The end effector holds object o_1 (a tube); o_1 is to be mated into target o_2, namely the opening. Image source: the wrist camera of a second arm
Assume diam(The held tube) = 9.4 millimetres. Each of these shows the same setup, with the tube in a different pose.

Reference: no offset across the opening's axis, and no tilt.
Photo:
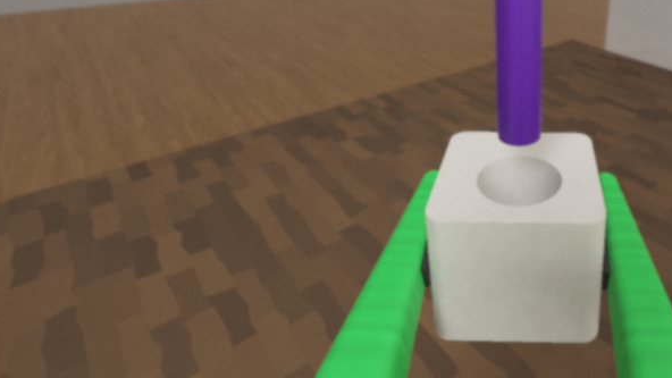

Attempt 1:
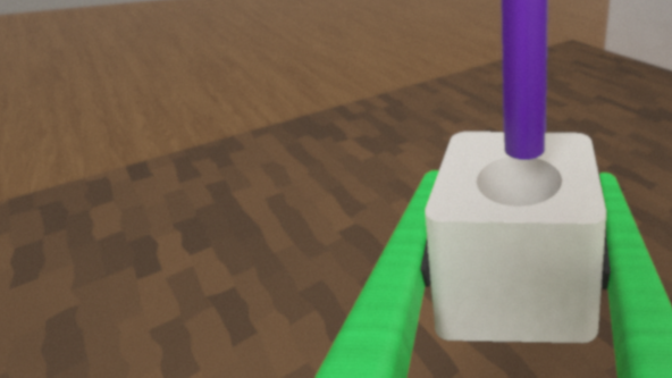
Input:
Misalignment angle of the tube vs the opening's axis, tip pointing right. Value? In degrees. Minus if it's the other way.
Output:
0

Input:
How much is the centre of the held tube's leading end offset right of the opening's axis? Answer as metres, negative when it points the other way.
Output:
0.0012

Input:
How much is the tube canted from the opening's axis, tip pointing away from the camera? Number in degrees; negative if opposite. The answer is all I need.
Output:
0

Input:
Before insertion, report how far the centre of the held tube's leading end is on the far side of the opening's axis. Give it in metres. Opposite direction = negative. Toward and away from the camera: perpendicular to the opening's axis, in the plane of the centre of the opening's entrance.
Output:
0.0030
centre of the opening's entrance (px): (519, 179)

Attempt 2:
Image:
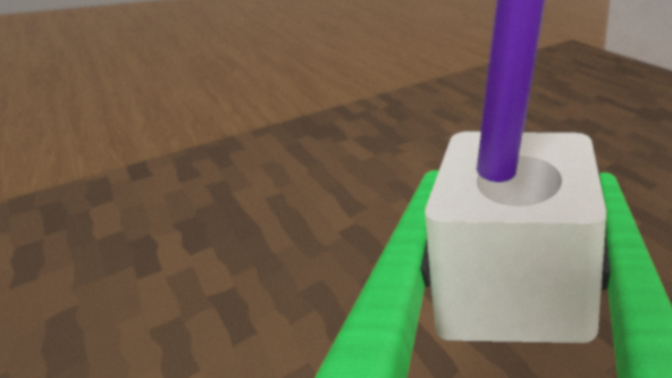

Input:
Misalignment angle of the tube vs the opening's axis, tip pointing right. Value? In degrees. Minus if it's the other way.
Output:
-8

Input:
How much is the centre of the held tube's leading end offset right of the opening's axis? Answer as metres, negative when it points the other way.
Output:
-0.0052

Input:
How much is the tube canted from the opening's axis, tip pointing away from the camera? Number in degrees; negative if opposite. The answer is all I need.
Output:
3

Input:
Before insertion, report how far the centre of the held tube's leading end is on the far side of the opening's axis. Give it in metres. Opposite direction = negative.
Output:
0.0027
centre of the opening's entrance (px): (519, 179)

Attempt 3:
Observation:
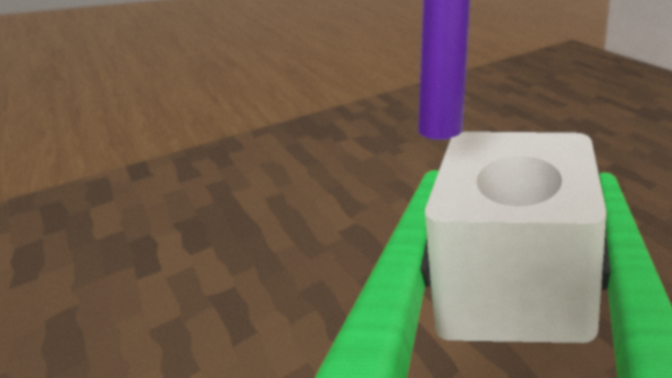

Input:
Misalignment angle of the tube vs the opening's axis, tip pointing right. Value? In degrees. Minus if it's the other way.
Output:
-6

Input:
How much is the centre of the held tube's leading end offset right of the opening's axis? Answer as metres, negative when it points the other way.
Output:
-0.0169

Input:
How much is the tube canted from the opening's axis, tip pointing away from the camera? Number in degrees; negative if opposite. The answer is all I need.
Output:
-6

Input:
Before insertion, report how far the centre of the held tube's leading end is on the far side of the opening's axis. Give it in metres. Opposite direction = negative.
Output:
0.0028
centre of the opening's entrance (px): (519, 179)

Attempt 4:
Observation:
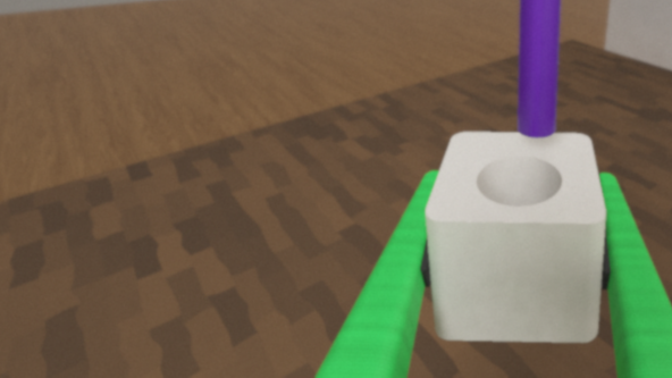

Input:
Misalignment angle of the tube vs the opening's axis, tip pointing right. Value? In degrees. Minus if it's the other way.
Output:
-1

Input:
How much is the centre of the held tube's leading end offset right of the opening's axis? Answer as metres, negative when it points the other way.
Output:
0.0040

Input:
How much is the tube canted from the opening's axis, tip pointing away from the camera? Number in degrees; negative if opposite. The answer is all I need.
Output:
-3

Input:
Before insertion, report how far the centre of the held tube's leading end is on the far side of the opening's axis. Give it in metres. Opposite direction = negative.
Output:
0.0135
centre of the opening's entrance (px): (519, 179)
